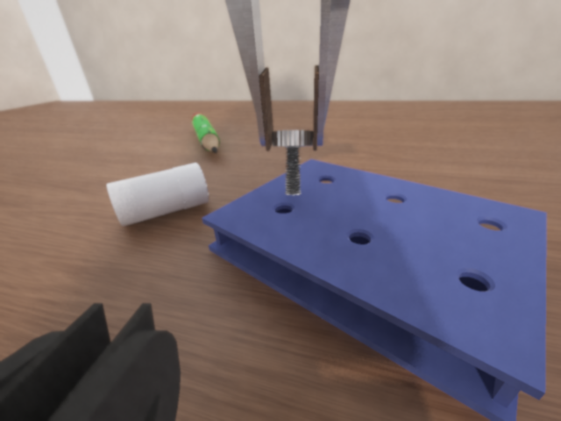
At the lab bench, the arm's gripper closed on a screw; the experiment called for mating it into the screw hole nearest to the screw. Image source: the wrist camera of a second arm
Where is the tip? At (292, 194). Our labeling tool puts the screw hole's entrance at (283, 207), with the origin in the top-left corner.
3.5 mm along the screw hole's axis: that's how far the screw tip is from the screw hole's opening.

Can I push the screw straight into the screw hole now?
Not yet. Tilt the screw's top 18.9 degrees closer to the camera, pivoting on its tip. Shift the screw 0.0046 m left and 0.0069 m closer to the camera. Then push it straight in.
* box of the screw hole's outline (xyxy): [274, 203, 292, 212]
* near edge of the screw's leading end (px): (293, 195)
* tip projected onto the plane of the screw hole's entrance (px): (293, 200)
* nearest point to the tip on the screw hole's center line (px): (283, 201)
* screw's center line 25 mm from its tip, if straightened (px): (291, 143)
